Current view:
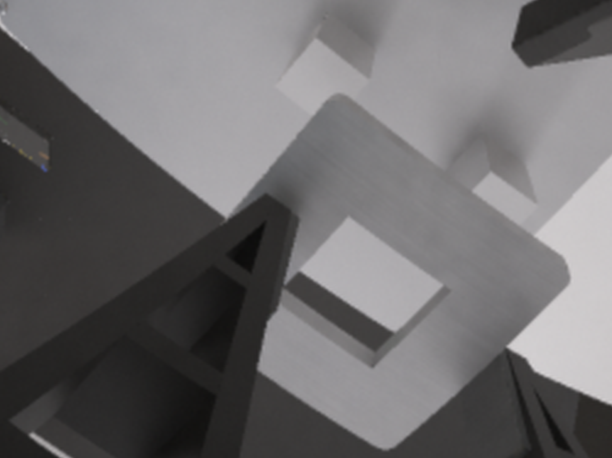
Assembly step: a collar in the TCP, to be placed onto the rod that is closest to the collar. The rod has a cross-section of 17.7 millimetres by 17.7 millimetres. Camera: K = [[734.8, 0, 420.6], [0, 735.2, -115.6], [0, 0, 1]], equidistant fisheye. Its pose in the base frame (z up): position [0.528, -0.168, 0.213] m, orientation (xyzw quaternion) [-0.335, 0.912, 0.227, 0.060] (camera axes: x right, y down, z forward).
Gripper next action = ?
Tilt the collar's back end 4° right and 6° to the far side, pivoting on its leading end. Shift the collar 17.5 mm left and 3.4 mm to the near side. Then push it straight on.

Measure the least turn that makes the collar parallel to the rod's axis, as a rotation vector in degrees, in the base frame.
[-4, -5, -2]

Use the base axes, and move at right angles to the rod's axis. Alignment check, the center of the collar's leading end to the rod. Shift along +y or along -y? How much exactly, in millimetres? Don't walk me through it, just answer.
+y, 4.0 mm

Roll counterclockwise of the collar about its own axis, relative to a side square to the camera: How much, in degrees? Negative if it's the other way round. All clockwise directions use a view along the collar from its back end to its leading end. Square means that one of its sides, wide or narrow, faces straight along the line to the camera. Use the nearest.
-26

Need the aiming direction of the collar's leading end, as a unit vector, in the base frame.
[-0.10, 0.47, -0.88]

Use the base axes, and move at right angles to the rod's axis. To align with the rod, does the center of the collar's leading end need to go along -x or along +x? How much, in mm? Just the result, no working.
+x, 17.3 mm
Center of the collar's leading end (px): (364, 282)
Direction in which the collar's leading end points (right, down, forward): [0.03, 0.05, 1.00]
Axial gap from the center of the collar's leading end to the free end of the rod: 78.5 mm
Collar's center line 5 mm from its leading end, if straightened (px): (361, 299)
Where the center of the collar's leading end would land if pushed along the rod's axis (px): (384, 112)
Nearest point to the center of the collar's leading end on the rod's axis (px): (261, 239)
